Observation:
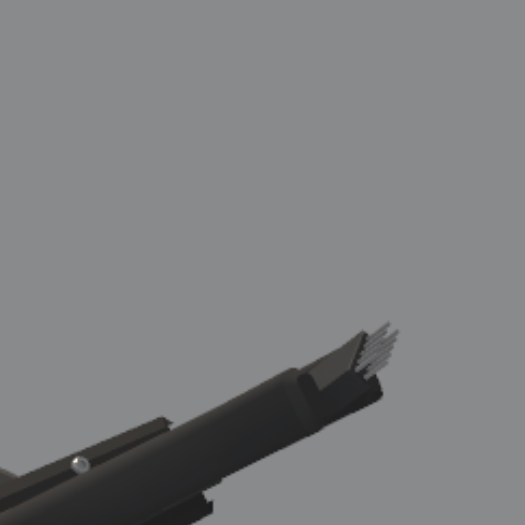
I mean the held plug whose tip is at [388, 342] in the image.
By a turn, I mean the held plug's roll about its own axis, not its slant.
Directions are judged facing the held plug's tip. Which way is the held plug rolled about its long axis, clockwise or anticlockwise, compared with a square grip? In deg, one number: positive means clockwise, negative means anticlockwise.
-29
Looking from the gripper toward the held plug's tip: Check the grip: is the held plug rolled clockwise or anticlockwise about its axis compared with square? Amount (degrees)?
clockwise, 29°
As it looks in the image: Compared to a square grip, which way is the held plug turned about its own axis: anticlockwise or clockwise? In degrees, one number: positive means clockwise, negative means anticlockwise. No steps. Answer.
-29
